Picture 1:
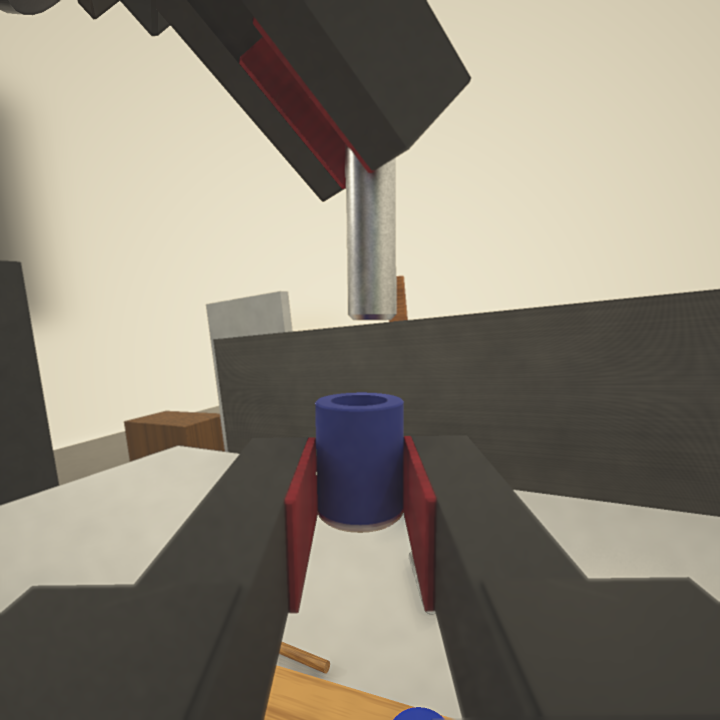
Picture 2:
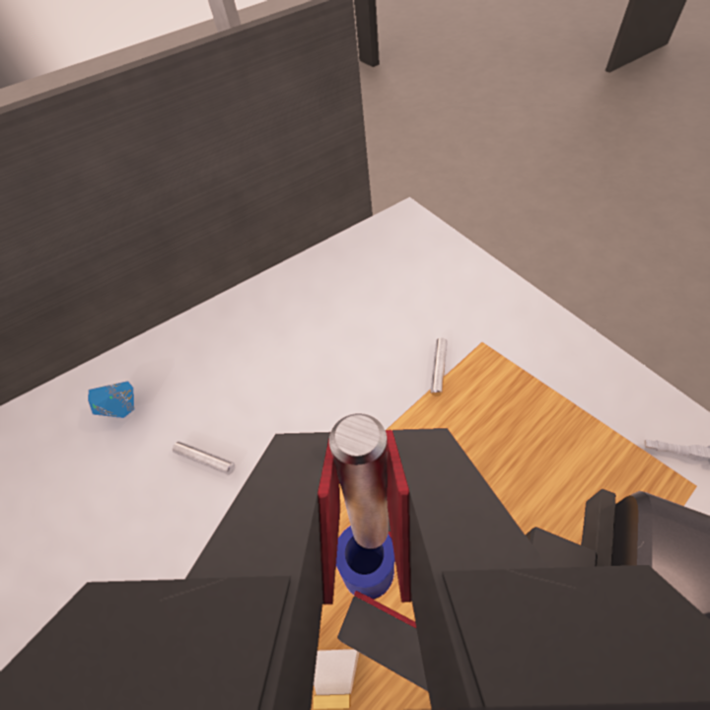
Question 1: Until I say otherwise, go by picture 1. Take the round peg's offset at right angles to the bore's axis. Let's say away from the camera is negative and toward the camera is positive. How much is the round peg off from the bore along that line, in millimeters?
+1.9 mm

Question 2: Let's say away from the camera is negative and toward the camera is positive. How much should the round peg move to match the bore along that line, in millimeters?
-1.9 mm

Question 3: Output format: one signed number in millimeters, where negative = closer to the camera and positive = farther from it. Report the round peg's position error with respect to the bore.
-1.9

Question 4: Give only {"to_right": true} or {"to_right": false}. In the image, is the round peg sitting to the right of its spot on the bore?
{"to_right": true}
